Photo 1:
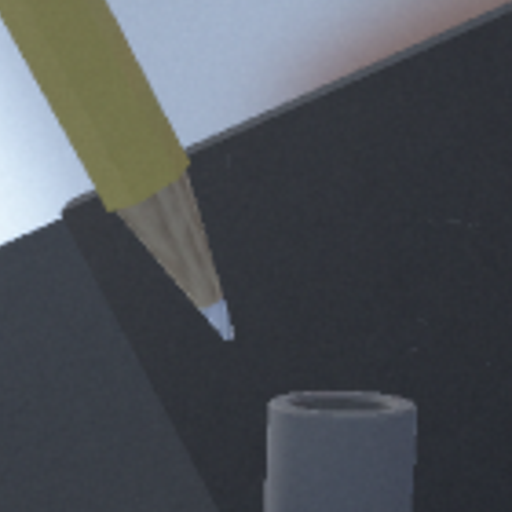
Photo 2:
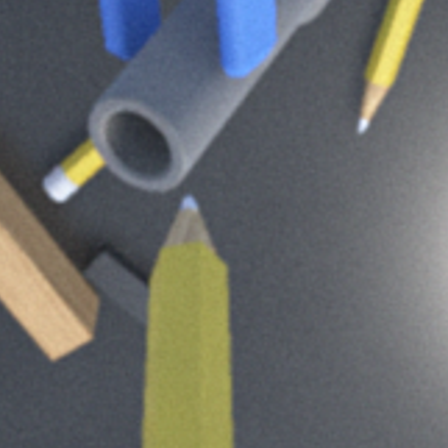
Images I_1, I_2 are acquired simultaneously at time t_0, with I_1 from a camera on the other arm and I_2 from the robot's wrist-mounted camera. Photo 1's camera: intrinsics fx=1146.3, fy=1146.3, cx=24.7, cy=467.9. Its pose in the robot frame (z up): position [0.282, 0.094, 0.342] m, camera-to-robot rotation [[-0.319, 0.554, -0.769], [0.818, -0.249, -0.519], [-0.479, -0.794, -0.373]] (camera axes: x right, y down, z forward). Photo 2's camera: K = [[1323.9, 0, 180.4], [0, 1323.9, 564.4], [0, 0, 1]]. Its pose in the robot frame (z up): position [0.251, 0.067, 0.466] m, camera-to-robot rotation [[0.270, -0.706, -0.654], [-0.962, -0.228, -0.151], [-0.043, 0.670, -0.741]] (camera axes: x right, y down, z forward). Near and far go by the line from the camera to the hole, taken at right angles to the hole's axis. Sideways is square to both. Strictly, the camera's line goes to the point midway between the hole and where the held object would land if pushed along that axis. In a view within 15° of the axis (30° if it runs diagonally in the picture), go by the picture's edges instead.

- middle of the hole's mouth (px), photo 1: (342, 402)
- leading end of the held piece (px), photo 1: (229, 338)
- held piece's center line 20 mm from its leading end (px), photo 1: (146, 182)
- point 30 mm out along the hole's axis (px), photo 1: (355, 126)
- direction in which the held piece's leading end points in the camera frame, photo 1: [0.51, 0.79, 0.34]
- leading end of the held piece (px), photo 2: (188, 199)
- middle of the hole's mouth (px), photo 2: (135, 146)
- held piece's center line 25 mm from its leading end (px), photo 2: (188, 297)
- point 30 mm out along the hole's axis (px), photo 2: (28, 280)
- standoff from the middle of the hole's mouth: 0.0073 m
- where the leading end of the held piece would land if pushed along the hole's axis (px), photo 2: (212, 167)
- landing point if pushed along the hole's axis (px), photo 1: (228, 401)
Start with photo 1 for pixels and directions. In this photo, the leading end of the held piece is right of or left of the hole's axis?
left
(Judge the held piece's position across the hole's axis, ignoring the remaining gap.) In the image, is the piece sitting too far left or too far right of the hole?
Left
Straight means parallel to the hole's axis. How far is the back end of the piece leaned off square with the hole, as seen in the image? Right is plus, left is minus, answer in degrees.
-27°
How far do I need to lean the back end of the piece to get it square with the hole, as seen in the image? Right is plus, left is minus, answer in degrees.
27°
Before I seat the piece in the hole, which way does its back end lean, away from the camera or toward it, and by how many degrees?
Toward the camera, by 16 degrees.
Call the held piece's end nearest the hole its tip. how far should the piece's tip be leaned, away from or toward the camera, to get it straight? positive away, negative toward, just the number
-16°
